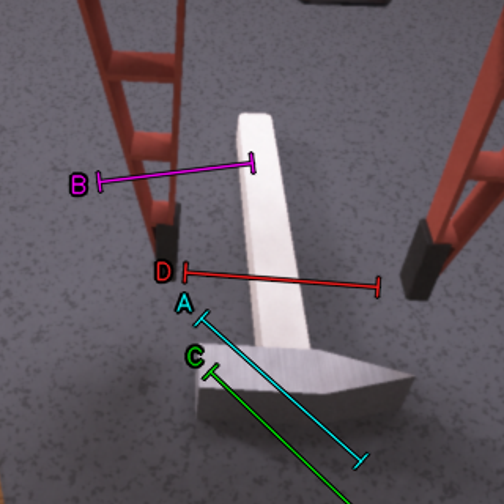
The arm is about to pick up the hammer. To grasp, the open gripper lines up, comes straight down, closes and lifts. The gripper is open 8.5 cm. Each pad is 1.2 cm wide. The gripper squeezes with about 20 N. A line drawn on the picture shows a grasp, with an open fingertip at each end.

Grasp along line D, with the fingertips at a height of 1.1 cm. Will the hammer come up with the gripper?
Yes.
